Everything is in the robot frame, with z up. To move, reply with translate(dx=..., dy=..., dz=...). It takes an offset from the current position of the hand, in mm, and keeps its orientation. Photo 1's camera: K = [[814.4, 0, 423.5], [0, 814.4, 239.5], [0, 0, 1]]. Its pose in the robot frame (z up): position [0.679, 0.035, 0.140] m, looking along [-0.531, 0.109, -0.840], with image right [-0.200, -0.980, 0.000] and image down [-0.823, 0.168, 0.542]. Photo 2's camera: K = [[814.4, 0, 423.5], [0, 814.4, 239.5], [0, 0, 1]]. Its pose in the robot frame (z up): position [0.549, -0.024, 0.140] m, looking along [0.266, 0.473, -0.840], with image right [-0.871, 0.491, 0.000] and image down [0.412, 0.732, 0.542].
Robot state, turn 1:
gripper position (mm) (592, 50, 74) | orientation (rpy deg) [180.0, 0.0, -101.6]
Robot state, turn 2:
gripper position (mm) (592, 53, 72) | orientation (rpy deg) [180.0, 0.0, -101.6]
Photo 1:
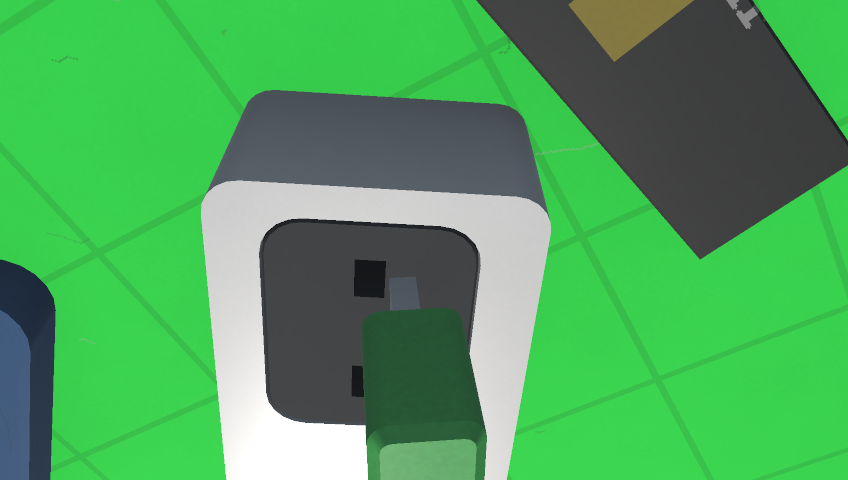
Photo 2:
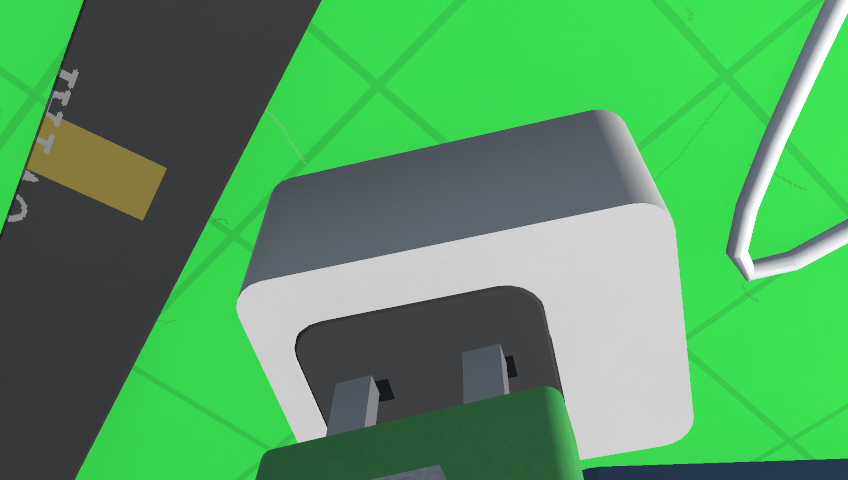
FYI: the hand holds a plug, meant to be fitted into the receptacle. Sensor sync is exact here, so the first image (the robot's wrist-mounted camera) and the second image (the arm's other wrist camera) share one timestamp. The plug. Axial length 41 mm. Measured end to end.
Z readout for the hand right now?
72
